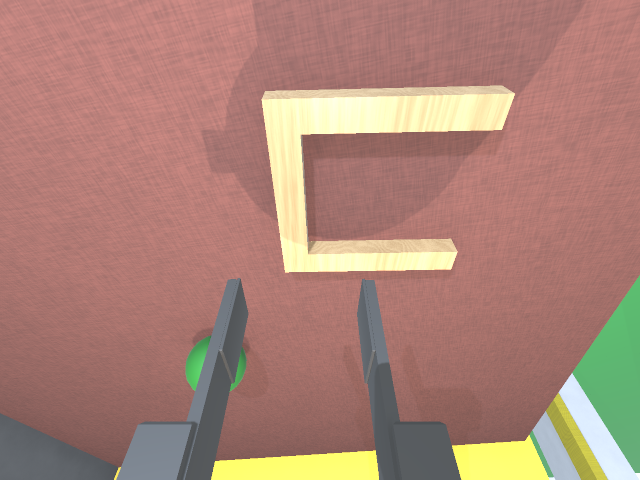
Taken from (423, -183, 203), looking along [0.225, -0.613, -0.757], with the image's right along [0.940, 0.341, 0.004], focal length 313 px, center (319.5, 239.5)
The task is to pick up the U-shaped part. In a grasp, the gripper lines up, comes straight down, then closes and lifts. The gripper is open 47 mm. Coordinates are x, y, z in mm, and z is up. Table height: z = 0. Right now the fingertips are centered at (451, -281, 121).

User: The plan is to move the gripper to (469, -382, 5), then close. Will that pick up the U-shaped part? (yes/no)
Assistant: no

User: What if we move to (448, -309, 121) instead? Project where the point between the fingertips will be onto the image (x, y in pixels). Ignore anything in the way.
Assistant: (278, 332)

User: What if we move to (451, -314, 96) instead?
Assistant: (285, 297)

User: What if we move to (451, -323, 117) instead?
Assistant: (276, 341)

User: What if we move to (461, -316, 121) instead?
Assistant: (299, 344)

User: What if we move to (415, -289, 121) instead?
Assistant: (211, 289)

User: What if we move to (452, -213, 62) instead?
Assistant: (360, 92)

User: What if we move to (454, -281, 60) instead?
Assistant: (312, 212)

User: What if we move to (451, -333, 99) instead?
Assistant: (275, 321)
